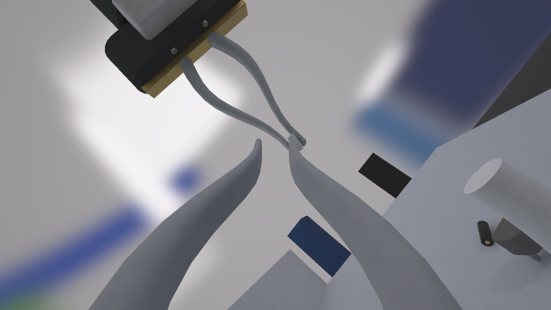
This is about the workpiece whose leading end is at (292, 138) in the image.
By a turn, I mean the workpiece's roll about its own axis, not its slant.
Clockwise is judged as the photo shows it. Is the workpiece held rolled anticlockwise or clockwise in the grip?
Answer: Clockwise

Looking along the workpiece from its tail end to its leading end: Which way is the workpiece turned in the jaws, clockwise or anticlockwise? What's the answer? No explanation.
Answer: Anticlockwise
